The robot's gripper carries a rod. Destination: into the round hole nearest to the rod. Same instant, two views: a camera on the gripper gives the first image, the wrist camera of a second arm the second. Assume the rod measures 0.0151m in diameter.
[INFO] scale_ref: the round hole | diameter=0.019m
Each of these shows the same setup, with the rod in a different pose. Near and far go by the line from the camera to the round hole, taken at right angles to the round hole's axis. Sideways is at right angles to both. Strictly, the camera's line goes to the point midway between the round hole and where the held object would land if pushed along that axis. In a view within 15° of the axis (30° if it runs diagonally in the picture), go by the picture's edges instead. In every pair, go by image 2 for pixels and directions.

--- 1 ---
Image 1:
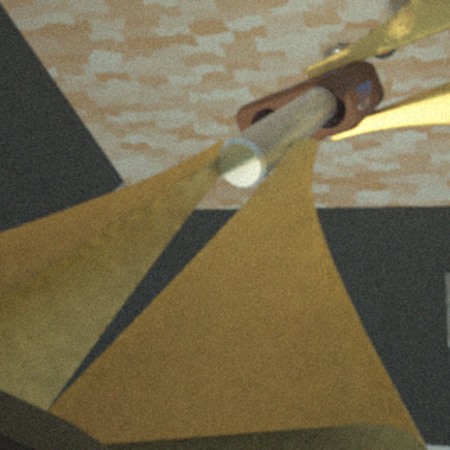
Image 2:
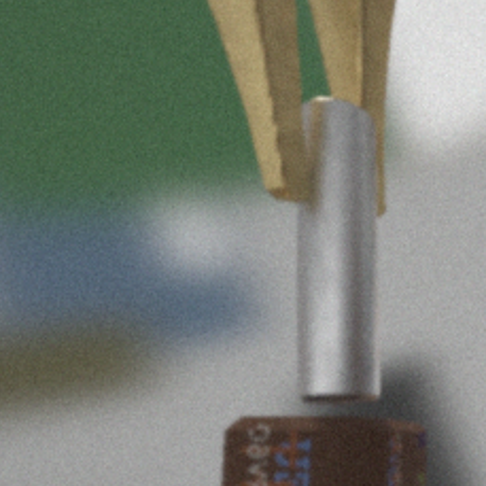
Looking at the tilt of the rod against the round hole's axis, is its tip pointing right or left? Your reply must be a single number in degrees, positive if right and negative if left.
2
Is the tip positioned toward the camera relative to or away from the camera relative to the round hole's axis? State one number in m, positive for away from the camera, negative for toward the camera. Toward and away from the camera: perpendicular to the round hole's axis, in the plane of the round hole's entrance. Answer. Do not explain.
-0.001
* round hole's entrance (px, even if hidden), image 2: (321, 418)

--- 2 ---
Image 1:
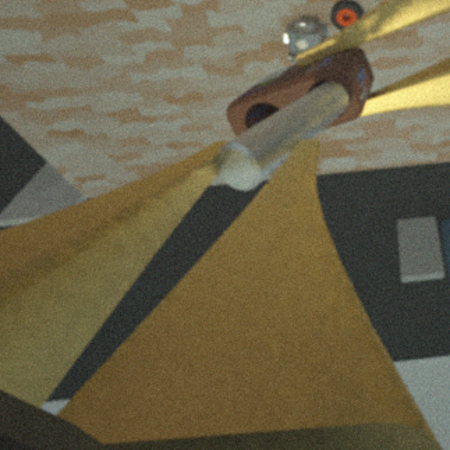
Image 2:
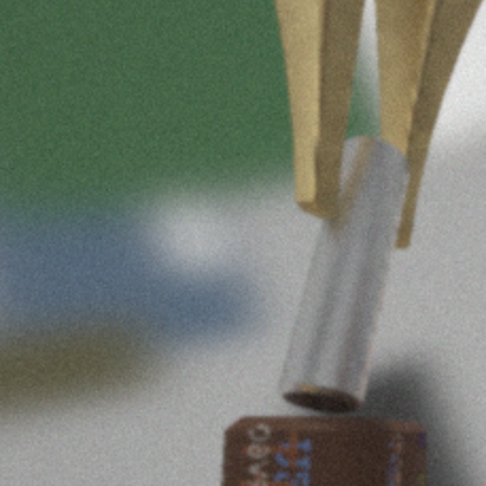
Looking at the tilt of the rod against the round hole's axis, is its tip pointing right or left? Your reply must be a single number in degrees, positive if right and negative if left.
-10
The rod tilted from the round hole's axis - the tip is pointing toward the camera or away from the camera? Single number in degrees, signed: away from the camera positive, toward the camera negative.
-12
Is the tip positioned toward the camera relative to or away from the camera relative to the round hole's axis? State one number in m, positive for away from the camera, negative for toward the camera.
-0.004
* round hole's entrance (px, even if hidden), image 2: (321, 418)

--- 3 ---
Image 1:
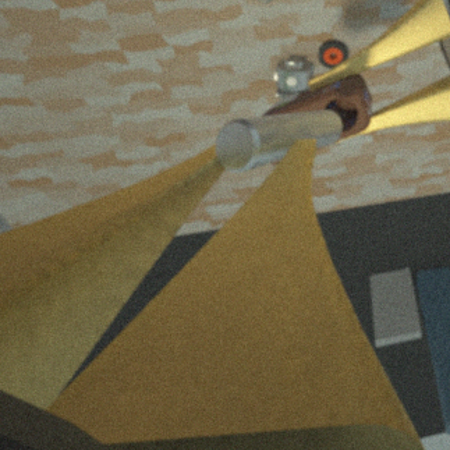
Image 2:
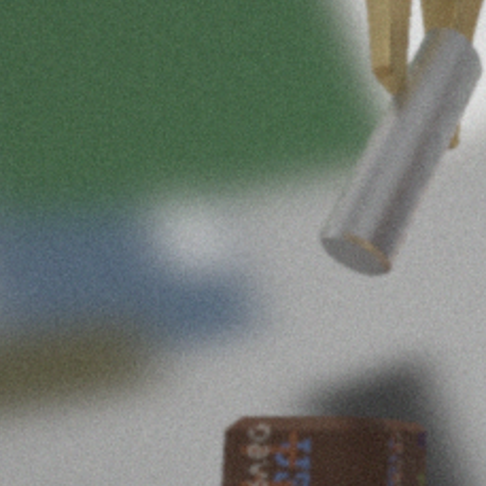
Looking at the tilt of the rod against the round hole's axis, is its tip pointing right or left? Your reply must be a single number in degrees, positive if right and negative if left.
-21
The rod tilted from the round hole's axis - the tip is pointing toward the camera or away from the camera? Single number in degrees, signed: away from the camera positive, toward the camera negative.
-7
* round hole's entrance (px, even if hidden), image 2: (321, 418)

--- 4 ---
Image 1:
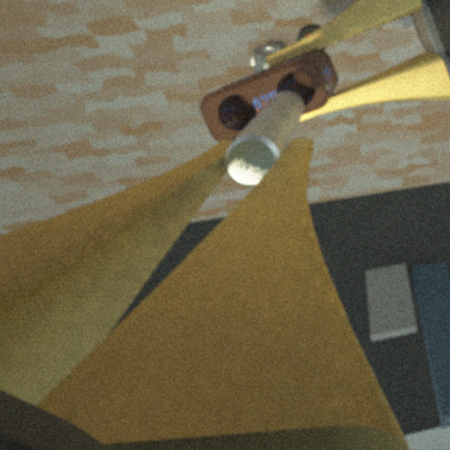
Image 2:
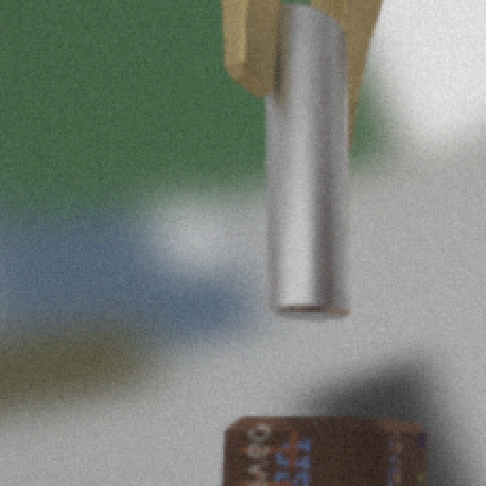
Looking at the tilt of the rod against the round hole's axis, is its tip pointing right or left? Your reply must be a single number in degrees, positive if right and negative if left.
3
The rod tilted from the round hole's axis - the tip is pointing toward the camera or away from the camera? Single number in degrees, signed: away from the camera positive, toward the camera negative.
4
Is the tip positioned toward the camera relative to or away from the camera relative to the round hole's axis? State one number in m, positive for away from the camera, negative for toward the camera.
0.001
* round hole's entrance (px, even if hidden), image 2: (321, 418)

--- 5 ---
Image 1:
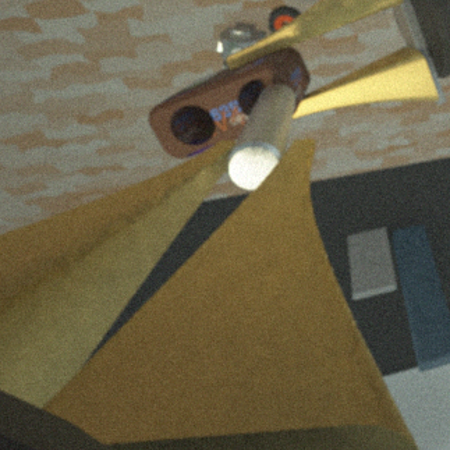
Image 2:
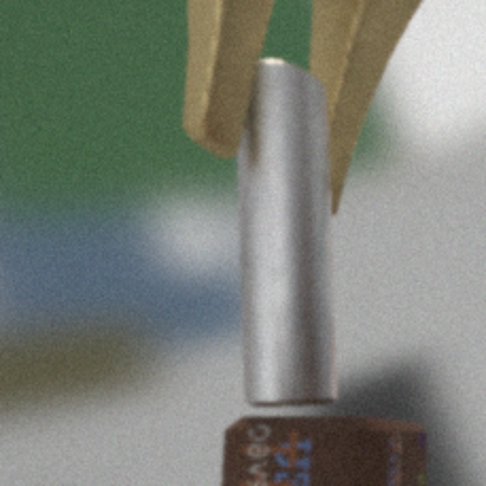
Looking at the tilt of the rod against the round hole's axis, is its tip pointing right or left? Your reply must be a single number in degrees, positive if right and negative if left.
4
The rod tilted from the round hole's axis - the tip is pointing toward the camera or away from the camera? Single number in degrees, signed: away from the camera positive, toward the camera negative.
4
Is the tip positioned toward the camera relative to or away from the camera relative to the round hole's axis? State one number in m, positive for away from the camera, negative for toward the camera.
-0.006
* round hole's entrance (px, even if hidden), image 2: (321, 418)

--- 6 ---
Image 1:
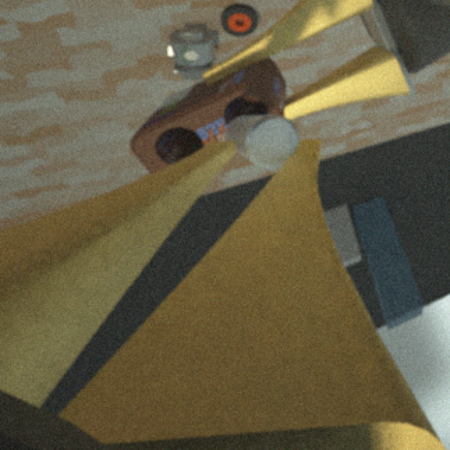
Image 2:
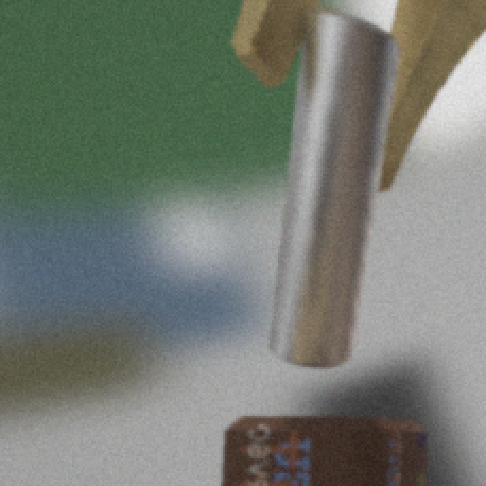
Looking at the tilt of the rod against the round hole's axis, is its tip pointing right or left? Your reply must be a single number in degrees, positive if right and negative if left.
-5
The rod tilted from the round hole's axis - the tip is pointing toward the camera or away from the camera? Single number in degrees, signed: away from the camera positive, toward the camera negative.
27
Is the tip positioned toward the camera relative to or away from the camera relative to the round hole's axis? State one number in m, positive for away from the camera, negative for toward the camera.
0.002
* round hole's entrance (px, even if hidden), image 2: (321, 418)
